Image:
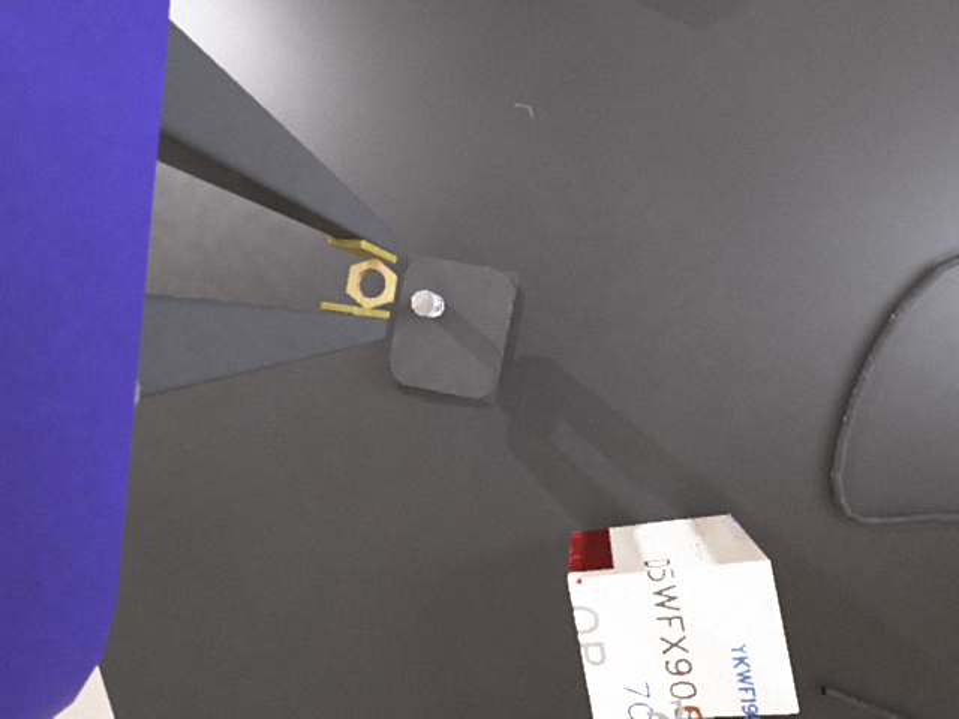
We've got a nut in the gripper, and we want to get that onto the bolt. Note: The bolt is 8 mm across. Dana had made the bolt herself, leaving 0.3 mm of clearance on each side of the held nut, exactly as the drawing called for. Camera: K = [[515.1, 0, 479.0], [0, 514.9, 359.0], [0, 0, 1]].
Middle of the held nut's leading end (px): (374, 285)
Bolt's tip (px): (423, 302)
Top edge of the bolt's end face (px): (423, 290)
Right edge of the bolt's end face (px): (435, 302)
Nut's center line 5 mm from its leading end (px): (371, 284)
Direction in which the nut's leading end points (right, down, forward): [-0.08, -0.05, 1.00]
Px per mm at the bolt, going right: 3.2
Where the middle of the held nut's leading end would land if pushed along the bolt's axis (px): (381, 288)
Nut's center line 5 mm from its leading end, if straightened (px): (368, 284)
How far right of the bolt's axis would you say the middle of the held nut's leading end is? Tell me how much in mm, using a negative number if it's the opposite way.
-13
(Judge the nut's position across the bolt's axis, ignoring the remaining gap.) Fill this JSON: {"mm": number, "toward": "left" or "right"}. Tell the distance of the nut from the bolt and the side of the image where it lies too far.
{"mm": 13, "toward": "left"}
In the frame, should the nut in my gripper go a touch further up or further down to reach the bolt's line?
down
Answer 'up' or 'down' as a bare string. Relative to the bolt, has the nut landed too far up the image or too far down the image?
up
